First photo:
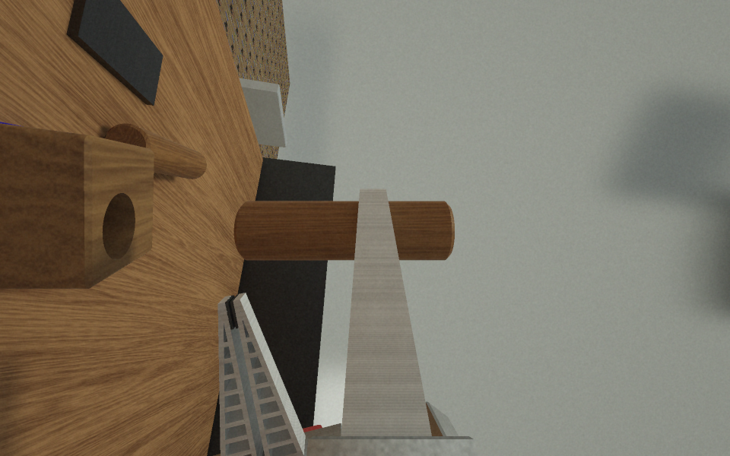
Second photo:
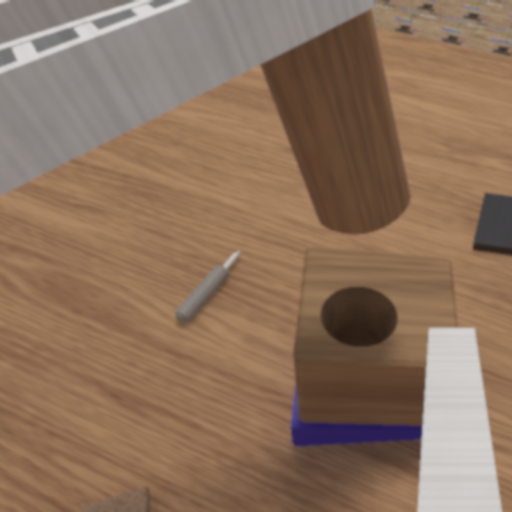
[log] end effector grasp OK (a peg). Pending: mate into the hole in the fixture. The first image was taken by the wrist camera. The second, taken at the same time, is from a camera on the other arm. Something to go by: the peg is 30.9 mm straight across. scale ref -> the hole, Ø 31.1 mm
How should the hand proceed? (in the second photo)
Swing the peg's rear end 18° to the right and 6° nearer to the camera, pivoting on its tip. Move the peg 1.2 mm to the right and 1.4 mm nearer to the camera. Then push it straight in.
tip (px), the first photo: (245, 230)
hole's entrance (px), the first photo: (120, 226)
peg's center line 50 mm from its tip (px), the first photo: (341, 230)
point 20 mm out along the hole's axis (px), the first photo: (170, 228)
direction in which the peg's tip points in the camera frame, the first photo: [-1.00, 0.00, 0.00]
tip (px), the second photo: (365, 208)
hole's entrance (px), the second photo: (359, 315)
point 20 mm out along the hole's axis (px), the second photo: (362, 282)
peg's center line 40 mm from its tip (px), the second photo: (328, 83)
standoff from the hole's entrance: 54.2 mm
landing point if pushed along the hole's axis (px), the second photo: (356, 312)
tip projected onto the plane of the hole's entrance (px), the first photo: (119, 223)

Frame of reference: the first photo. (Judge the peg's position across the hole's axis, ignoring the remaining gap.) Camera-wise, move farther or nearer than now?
Farther

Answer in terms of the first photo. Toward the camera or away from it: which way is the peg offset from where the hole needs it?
Toward

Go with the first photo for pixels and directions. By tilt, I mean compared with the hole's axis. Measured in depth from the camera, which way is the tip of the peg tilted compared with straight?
Away from the camera

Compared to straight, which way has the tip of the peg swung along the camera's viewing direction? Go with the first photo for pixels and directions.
Away from the camera
